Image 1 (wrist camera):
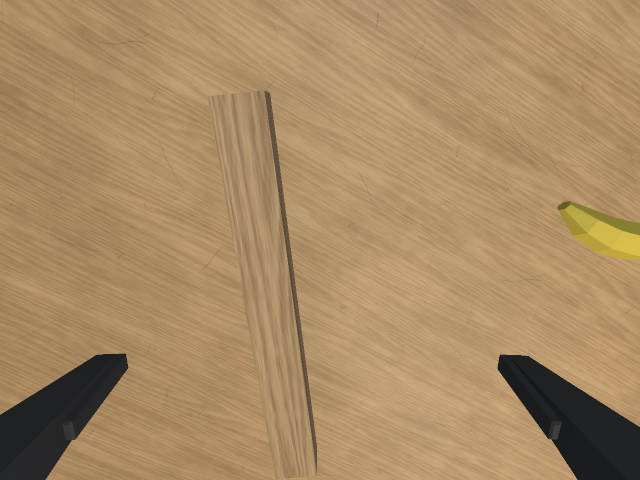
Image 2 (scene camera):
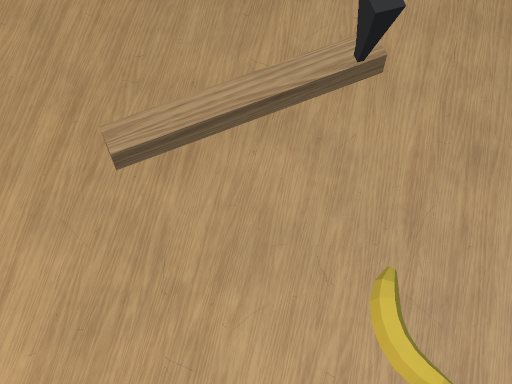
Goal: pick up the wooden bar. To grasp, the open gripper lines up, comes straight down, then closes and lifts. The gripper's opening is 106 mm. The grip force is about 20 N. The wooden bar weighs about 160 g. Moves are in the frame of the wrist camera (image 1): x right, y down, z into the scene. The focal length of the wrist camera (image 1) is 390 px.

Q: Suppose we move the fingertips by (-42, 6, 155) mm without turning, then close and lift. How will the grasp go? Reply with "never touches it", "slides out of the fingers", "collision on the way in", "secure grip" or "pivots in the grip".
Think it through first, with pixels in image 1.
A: Open fingertips: (178, 299) and (333, 300)
Their height above the table: 18 mm
Way in: clear.
The fingers overlap it by 12 mm from their tips.
Width at the pads: 32 mm
Once gripped, the pads press on it about 5° from head-on.
Weight: about 160 g
Center of mass: (273, 306), 7 mm horizontally from the middle of where it's gripped
The pads can hold that.
Answer: secure grip
